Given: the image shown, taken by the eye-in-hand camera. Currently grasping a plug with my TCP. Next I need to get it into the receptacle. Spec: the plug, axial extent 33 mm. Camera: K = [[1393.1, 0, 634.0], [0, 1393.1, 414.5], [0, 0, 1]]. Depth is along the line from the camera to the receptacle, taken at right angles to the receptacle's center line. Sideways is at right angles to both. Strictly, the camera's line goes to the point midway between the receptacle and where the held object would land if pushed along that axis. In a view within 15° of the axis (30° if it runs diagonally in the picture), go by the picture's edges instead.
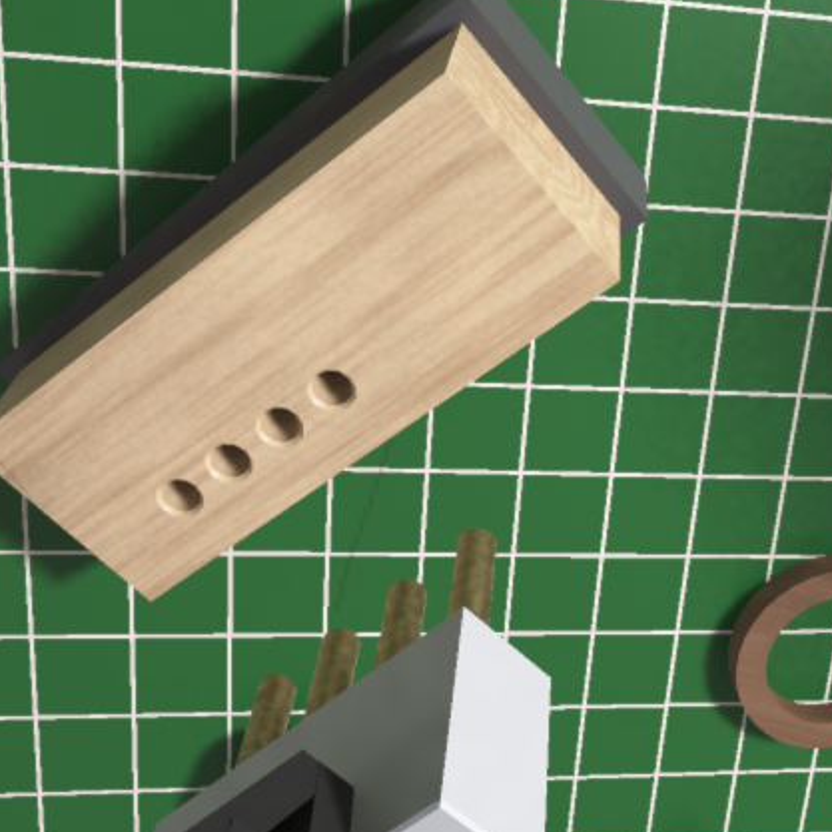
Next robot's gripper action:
Twist the plug 3.5° clockwise, as seen from its tail end. Shift the plug 16.0 mm left and 16.4 mm away from the camera. Then guide it straight in.
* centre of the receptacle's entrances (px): (253, 445)
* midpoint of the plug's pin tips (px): (374, 618)
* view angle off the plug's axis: 41.6°
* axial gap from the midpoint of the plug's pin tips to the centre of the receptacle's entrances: 42.0 mm
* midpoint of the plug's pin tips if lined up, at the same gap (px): (147, 703)
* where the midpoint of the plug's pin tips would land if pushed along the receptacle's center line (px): (431, 372)
